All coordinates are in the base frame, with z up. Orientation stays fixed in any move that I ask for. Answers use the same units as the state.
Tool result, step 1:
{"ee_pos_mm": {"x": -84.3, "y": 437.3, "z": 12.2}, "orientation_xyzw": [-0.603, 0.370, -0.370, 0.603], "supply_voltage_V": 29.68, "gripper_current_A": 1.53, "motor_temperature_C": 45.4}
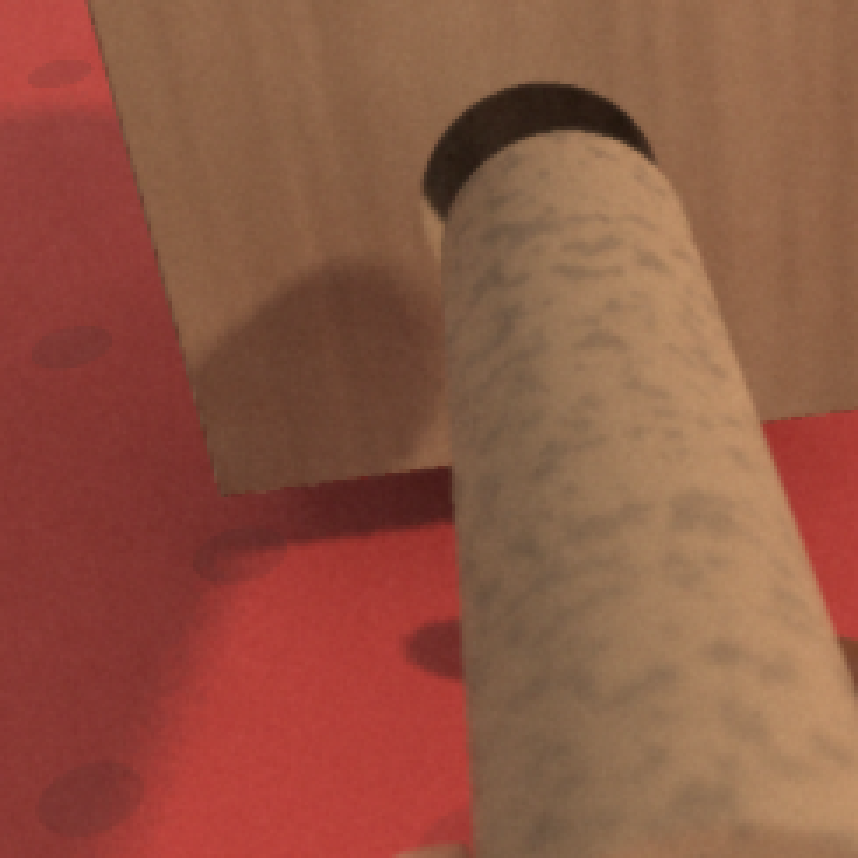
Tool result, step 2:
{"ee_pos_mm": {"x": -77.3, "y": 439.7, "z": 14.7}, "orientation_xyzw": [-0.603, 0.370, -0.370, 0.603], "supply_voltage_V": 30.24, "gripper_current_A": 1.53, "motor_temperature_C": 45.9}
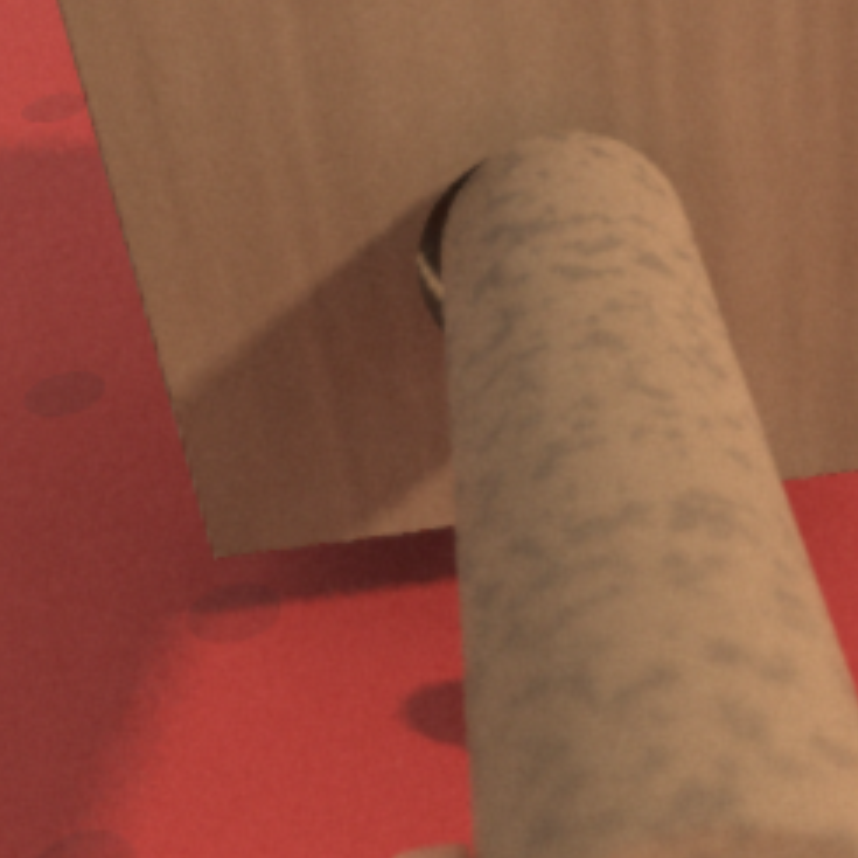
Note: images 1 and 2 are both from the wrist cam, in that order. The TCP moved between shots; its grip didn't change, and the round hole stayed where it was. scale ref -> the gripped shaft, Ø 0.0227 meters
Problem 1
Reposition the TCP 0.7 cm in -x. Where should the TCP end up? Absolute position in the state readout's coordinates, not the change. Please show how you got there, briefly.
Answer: Now at {"x": -77.3, "y": 439.7, "z": 14.7}
Move by {"x": -7.0, "y": 0.0, "z": 0.0}
x: -77.3 - 7.0 = -84.3
y: 439.7 + 0.0 = 439.7
z: 14.7 + 0.0 = 14.7
So: {"x": -84.3, "y": 439.7, "z": 14.7}
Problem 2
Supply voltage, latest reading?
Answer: 30.24 V
